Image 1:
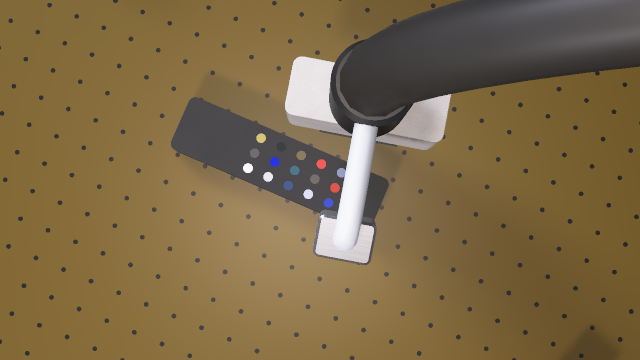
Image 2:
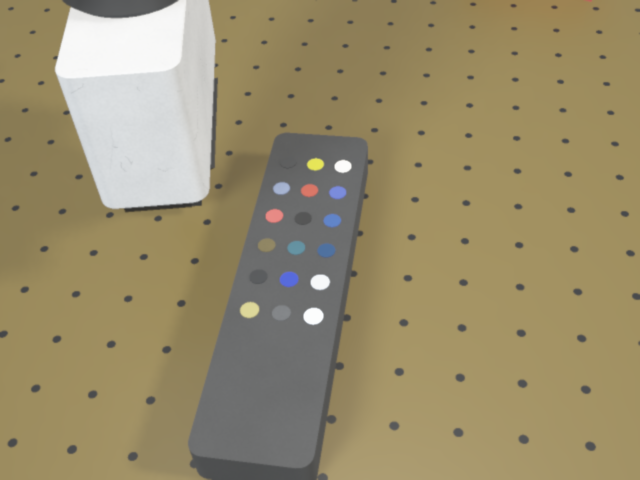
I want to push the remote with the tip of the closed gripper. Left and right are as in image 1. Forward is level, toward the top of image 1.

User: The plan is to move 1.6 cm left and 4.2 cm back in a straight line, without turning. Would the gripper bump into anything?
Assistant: Yes.
